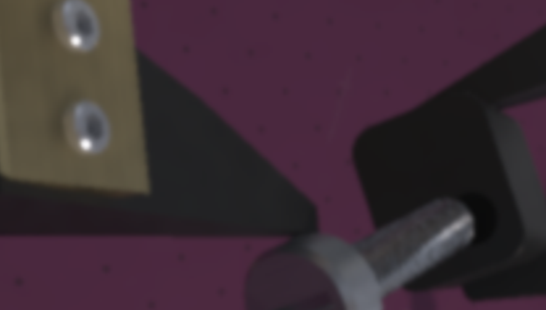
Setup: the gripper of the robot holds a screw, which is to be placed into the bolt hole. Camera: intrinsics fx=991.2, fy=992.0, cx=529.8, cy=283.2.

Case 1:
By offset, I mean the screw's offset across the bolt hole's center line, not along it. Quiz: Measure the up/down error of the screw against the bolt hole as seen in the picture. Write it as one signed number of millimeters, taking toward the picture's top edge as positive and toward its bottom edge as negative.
-1.4 mm
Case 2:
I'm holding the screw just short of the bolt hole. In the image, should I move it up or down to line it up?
up
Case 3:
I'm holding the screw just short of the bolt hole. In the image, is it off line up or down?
down
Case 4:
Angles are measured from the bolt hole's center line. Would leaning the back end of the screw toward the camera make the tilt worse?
No
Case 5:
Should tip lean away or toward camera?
away
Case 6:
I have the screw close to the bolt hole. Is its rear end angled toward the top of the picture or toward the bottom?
Bottom
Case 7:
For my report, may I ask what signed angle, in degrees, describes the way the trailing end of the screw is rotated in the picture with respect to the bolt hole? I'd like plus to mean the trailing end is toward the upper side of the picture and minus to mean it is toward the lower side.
-17°
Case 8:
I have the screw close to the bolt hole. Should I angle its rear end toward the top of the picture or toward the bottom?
Top
